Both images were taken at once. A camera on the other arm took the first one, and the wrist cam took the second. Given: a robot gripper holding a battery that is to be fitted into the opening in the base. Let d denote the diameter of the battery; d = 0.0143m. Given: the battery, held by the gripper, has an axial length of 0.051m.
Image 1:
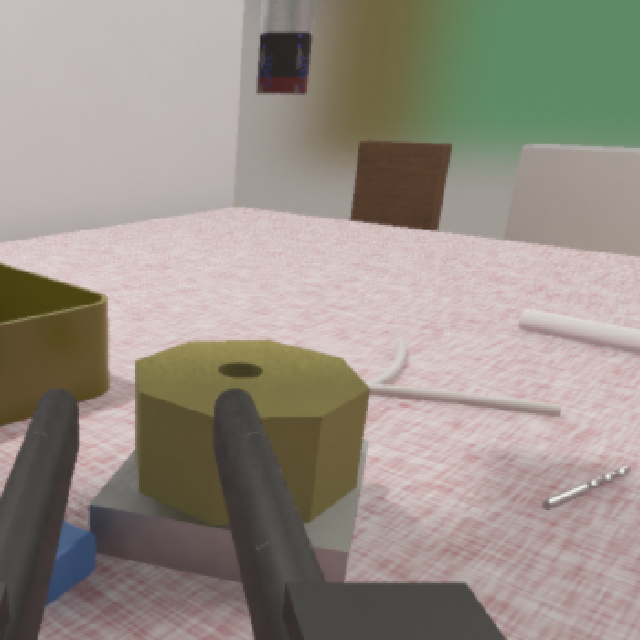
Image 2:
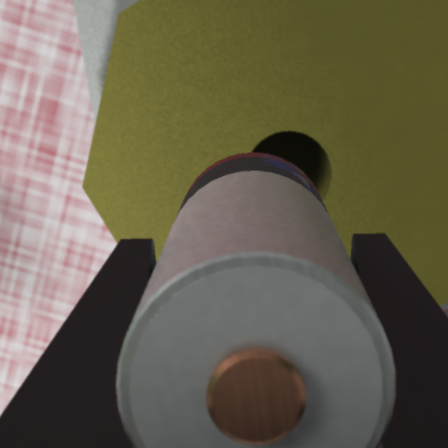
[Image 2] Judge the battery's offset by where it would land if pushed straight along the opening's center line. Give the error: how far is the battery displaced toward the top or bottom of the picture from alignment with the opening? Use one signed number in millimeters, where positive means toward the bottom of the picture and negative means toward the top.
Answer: -4.8 mm
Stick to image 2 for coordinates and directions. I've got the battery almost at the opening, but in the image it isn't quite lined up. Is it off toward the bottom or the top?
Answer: top
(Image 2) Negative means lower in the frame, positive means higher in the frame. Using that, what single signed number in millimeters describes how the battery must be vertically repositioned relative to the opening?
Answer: -4.8 mm
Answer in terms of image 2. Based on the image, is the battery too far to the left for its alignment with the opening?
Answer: Yes
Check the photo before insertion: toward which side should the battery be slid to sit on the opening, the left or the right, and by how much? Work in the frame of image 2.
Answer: The right, 6.5 mm
